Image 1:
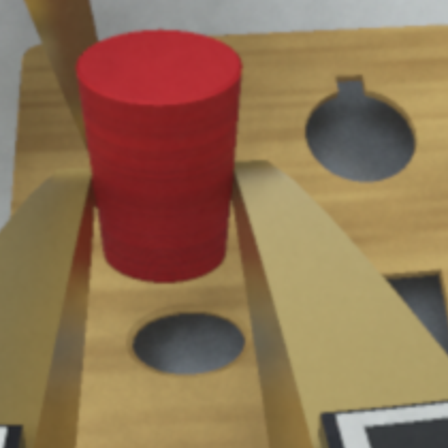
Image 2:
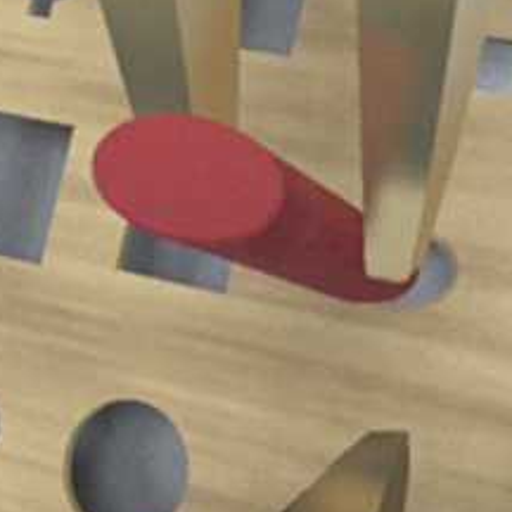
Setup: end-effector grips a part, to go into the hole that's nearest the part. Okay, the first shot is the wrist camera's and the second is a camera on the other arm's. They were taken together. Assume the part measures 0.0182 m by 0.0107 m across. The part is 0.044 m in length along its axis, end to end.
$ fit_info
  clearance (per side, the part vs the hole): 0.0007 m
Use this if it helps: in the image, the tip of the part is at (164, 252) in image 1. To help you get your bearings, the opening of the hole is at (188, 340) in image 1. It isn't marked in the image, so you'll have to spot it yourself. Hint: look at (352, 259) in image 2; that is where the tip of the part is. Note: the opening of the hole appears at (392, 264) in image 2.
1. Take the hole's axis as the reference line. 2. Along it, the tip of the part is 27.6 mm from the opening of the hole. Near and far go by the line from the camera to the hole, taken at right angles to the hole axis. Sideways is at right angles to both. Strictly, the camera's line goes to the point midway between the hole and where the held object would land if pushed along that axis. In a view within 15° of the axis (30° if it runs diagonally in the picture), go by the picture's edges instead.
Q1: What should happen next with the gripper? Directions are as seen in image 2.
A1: Turn the part 3° counterclockwise, as seen from its rear end. Move the part 1.7 mm up in the image and 4.0 mm away from the camera. Then guide it straight in.

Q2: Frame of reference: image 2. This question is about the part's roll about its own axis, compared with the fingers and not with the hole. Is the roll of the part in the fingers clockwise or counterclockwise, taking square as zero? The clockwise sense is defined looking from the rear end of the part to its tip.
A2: Clockwise
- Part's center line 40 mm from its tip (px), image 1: (159, 85)
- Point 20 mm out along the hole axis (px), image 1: (189, 289)
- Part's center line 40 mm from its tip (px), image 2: (203, 187)
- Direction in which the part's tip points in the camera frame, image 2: [0.24, 0.10, 0.97]
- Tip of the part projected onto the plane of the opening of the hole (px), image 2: (409, 285)
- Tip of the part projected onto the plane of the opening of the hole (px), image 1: (167, 327)

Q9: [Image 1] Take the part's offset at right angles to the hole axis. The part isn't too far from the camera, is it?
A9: Yes, it is.
